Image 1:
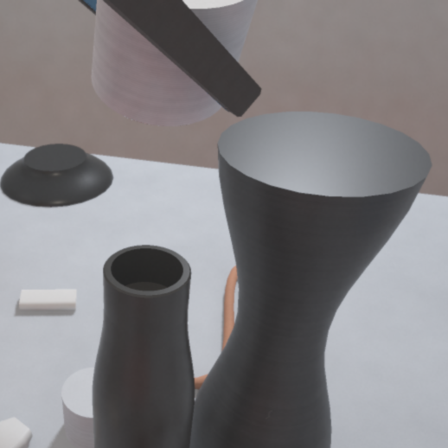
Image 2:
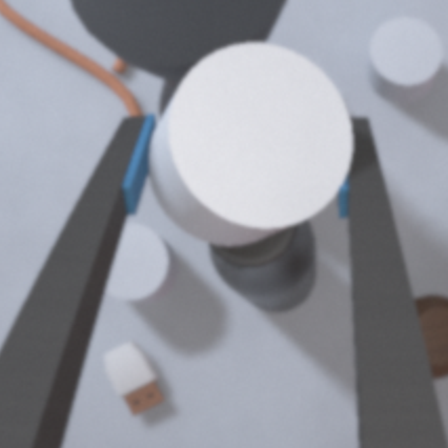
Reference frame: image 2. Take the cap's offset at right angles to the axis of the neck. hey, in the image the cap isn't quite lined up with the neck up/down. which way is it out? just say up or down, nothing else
up

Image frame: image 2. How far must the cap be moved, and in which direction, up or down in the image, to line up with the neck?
2 mm down

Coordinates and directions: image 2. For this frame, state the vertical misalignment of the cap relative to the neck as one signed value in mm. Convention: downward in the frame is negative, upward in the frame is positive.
+2 mm

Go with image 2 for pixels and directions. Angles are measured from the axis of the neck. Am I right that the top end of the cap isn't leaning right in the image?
No

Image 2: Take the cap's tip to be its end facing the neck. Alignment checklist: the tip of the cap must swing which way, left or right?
right
